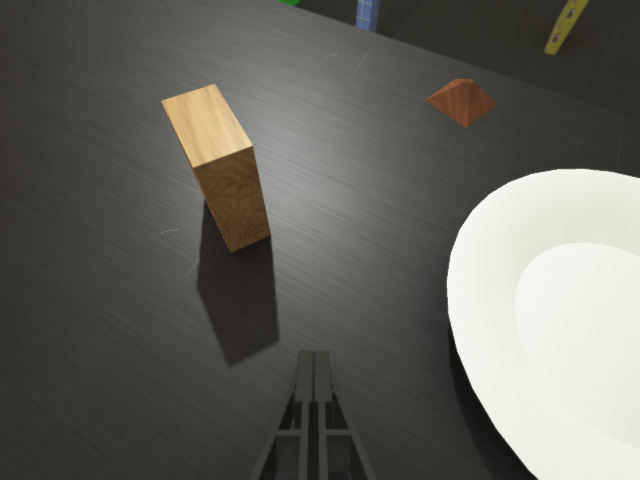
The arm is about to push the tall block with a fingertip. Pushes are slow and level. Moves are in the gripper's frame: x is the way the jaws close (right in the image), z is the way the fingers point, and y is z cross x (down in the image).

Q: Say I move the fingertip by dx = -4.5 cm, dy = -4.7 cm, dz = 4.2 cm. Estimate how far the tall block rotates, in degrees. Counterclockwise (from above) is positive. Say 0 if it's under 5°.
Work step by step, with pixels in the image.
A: The push goes from [313, 362] to [225, 232].
In the image, it goes mostly up.
The center of mass is at [223, 177]. Projected to the push's height, it's at [234, 209].
The push's line passes left of the center of mass.
Pushing up, left of the center of mass, turns it clockwise.
Answer: -23
